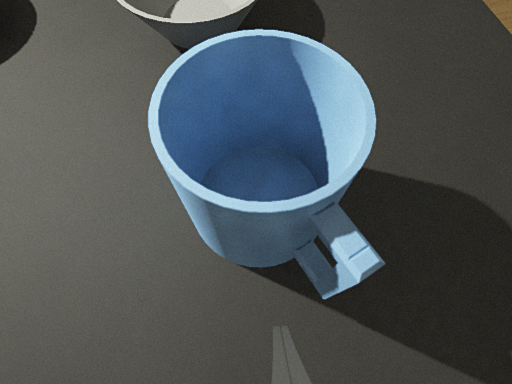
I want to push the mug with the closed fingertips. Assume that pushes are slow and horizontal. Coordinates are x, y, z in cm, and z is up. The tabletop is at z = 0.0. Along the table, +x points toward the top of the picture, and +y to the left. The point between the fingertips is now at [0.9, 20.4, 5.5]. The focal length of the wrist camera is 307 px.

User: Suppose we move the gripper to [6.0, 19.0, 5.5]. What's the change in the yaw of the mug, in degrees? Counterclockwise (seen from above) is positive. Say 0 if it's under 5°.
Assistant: 11

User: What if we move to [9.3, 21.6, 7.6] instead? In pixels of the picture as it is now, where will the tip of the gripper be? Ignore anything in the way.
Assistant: [249, 121]

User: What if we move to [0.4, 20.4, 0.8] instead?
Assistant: [272, 346]

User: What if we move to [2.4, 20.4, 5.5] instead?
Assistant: [278, 296]

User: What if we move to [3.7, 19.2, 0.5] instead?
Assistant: [292, 281]

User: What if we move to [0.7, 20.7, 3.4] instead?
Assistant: [268, 342]
